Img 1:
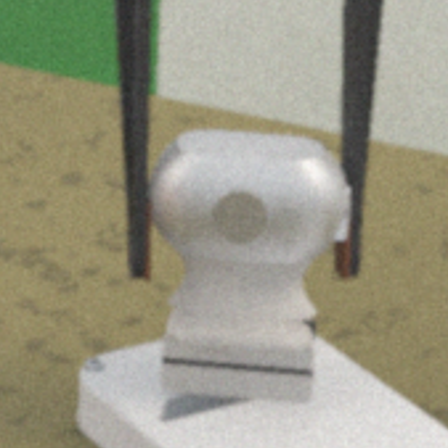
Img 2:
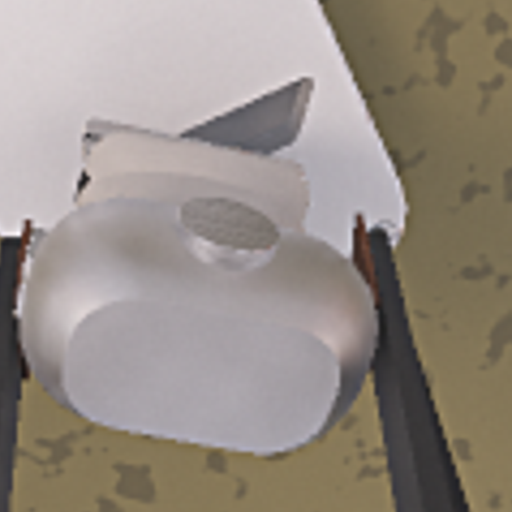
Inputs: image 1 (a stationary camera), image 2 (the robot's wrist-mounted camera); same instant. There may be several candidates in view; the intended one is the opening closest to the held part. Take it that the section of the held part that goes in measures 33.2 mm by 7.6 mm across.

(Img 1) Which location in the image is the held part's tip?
(237,391)
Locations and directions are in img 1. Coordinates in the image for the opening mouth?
(220,397)
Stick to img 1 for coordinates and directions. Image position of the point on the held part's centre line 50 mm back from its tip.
(248,172)
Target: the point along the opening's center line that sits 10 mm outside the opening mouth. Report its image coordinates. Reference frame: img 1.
(222,355)
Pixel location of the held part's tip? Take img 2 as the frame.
(189,160)
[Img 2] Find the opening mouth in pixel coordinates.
(217,147)
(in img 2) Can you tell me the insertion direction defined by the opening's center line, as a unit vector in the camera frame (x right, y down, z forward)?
[-0.02, -0.21, 0.98]
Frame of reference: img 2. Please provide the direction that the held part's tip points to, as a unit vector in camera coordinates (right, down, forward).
[0.00, -0.29, 0.96]
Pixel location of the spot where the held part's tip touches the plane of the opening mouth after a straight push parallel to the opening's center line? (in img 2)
(189,159)
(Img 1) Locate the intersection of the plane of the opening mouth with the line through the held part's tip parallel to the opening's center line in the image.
(237,393)
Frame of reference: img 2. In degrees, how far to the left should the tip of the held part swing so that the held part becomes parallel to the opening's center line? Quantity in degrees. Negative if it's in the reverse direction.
1
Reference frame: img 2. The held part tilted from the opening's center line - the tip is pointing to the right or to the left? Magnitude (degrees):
right, 1°
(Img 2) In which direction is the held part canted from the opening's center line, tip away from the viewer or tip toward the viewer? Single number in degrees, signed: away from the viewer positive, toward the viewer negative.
-5
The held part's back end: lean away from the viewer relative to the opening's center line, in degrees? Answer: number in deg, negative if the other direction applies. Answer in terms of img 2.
5
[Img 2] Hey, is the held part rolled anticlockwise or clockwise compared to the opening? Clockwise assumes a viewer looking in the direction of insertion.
clockwise
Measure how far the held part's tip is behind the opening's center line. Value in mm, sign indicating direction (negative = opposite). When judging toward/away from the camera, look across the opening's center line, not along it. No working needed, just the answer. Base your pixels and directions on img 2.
1
